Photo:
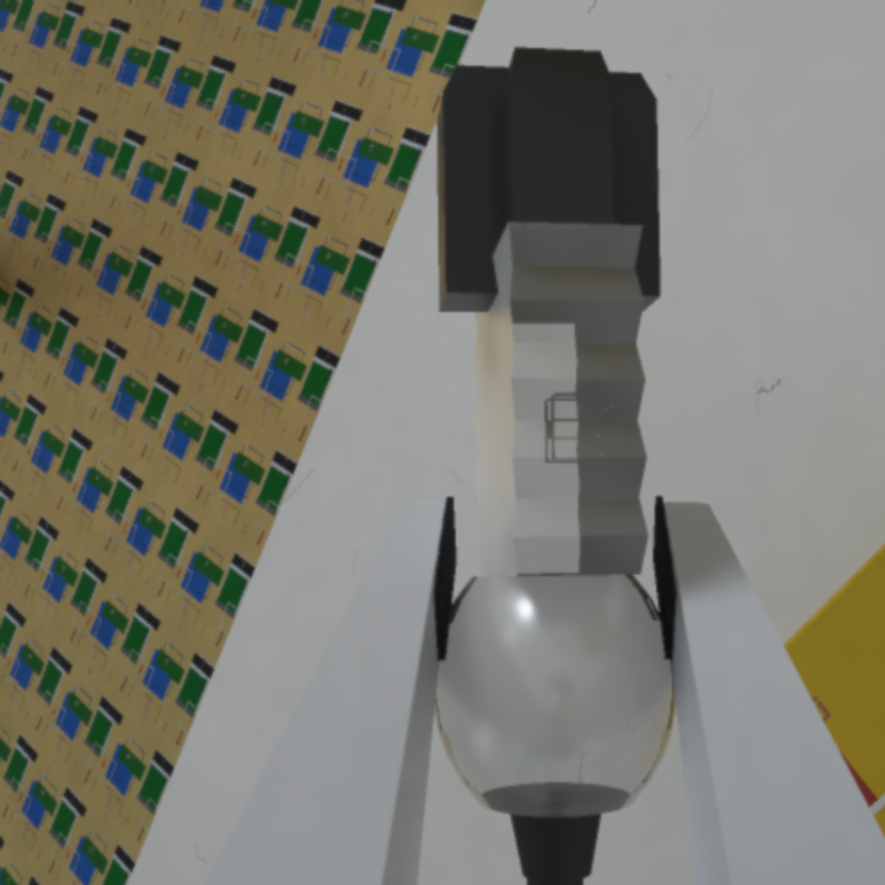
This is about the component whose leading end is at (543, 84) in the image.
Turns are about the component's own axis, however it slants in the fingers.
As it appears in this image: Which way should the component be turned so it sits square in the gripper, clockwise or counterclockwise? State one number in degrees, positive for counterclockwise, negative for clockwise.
9
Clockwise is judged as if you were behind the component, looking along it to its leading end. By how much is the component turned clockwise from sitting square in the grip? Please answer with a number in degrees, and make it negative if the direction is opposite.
9
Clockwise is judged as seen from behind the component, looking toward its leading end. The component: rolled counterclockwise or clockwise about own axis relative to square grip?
Clockwise
